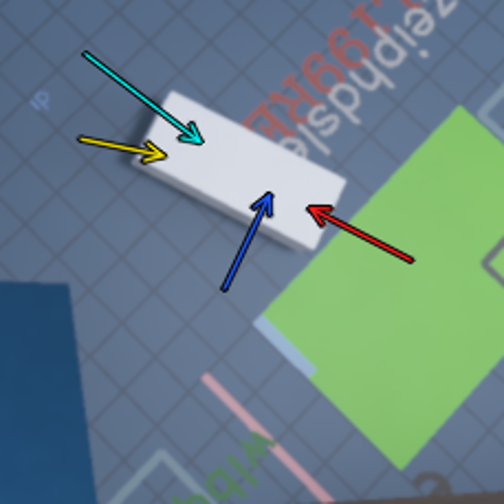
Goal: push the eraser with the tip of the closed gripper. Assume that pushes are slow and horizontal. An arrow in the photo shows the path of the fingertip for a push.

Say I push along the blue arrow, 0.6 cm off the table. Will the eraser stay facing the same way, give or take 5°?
No
